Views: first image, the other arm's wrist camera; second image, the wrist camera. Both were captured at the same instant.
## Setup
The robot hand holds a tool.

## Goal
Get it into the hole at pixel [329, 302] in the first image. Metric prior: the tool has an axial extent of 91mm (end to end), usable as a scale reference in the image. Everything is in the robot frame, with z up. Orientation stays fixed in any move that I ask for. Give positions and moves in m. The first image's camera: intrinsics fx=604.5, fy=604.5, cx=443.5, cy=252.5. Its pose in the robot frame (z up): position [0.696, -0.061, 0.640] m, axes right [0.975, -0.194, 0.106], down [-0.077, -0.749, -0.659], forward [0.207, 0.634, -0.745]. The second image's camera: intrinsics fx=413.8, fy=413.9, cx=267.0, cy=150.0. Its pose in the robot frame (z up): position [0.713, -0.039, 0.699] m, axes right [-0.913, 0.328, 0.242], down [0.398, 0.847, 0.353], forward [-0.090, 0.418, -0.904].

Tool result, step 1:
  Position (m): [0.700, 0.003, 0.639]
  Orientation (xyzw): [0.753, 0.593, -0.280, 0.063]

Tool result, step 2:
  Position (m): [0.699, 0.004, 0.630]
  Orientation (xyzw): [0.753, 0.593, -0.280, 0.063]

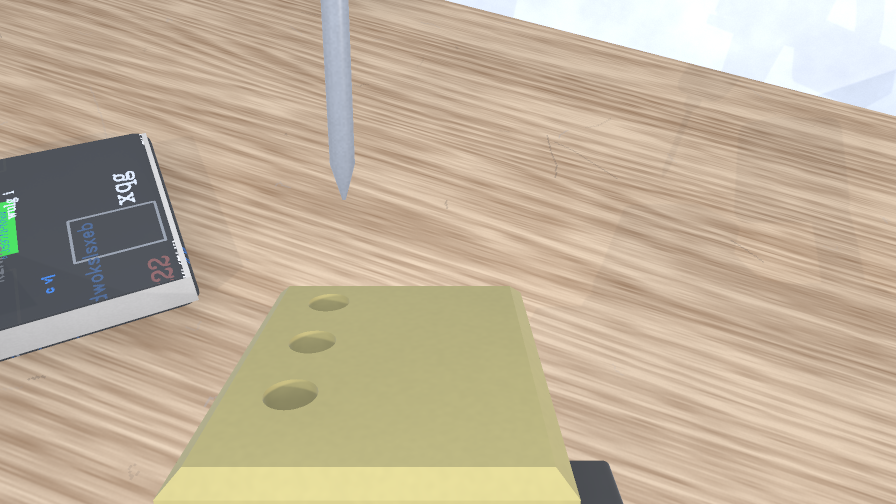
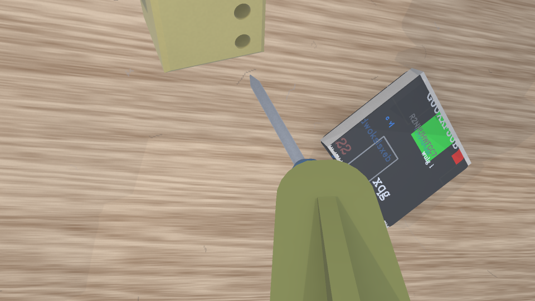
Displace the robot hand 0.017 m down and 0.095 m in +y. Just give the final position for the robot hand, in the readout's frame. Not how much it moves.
[0.699, 0.099, 0.613]

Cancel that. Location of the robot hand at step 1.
[0.700, 0.003, 0.639]

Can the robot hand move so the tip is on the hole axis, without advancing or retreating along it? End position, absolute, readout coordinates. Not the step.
[0.697, 0.002, 0.631]
